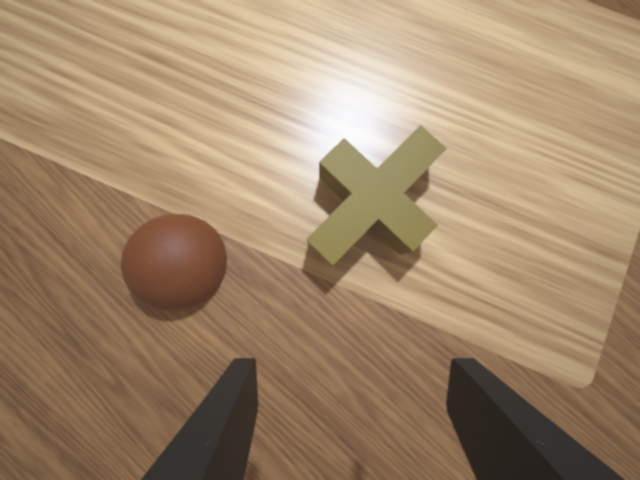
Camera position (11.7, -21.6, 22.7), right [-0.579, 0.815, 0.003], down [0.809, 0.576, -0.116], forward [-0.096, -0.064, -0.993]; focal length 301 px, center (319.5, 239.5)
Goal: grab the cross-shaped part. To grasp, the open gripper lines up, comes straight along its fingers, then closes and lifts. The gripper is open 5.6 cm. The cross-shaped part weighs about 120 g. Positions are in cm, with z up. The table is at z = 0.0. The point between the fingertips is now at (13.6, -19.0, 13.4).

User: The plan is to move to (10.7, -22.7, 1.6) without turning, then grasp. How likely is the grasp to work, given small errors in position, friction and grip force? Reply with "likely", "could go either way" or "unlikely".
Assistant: unlikely

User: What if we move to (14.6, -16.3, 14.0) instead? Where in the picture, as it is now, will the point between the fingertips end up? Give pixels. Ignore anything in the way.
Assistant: (417, 479)

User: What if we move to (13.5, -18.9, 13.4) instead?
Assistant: (359, 379)
